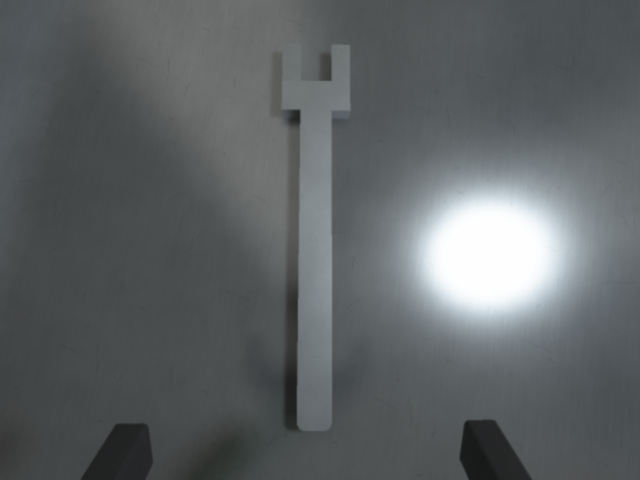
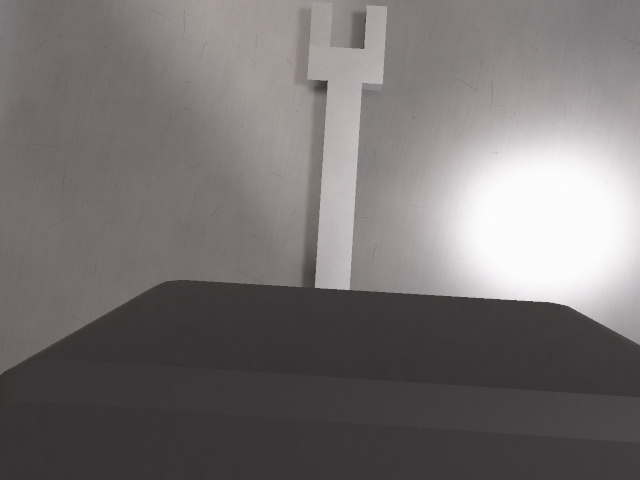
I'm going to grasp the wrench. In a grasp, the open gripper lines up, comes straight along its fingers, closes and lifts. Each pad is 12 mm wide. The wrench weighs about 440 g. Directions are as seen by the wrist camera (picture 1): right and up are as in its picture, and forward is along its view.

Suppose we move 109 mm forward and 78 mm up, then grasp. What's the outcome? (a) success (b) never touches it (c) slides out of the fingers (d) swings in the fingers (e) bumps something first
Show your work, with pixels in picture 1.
Open fingertips: [235, 202] and [392, 202]
Their height above the table: 24 mm
Way in: clear.
Between the pads: nothing. They close 12 mm short of it.
Answer: b

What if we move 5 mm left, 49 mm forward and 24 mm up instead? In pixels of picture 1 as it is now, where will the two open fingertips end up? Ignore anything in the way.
[191, 320] and [406, 319]

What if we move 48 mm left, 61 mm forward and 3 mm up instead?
[99, 364] and [301, 363]

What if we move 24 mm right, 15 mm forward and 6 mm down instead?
[246, 439] and [518, 435]

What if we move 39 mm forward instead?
[195, 390] and [424, 388]

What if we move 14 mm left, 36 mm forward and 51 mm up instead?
[154, 256] and [389, 256]

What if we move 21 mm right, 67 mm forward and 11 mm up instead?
[261, 342] and [454, 342]

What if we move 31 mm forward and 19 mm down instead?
[188, 452] and [430, 450]
